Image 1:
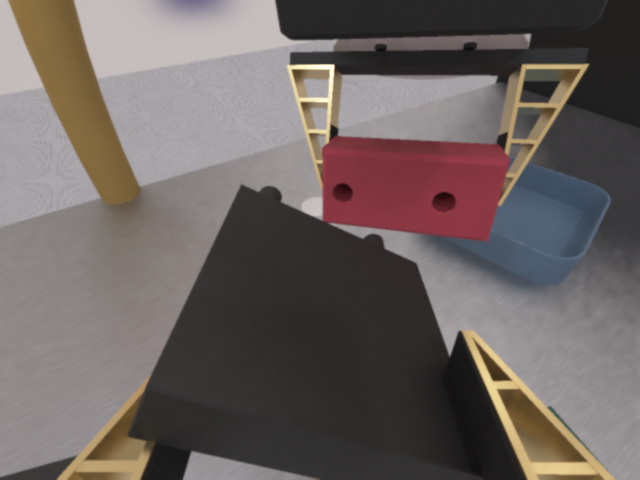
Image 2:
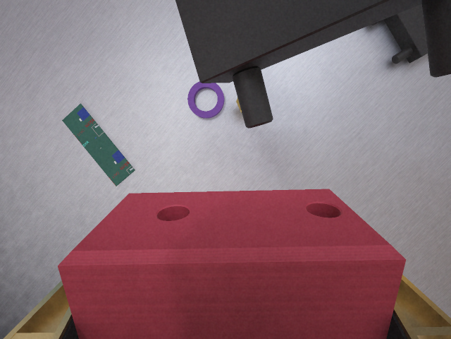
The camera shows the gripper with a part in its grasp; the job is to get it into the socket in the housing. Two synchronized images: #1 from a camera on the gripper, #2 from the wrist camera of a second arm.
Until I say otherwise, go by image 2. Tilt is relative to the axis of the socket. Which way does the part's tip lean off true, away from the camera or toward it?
Toward
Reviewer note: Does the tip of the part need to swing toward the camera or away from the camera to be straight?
The tip needs to swing 2° away from the camera.
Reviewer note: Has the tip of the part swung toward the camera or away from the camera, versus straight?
The tip has swung 2° toward the camera.
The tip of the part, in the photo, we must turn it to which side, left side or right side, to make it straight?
left
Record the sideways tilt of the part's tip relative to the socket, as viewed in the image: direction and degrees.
Right, 16°
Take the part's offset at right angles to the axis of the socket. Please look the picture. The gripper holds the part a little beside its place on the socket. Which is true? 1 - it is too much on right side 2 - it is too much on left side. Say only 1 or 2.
1
